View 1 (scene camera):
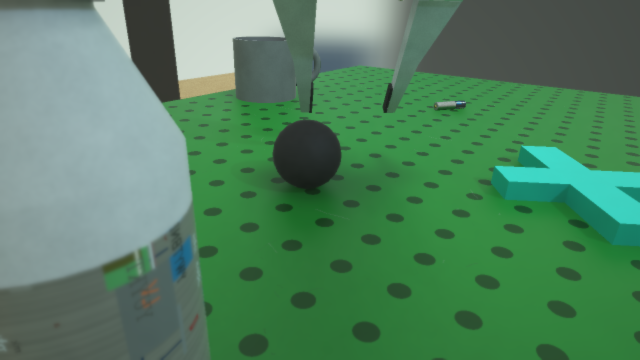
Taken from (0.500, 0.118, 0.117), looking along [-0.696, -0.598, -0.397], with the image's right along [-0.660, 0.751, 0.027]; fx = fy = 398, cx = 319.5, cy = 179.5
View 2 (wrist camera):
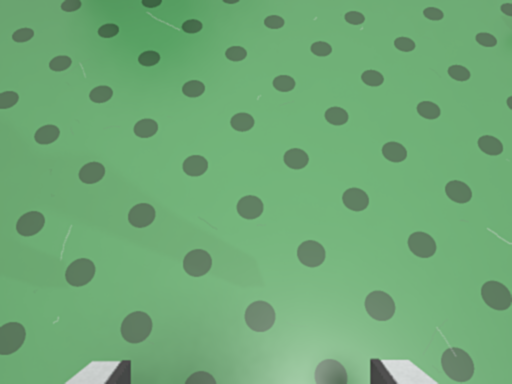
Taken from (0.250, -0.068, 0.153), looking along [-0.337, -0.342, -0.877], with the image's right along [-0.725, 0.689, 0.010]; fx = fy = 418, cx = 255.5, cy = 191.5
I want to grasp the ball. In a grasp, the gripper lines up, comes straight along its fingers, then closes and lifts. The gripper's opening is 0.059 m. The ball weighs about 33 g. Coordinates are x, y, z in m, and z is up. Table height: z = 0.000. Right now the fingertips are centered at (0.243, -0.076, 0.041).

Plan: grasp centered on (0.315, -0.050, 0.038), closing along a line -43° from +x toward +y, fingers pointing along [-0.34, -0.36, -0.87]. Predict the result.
It slips out of the fingers as they lift.
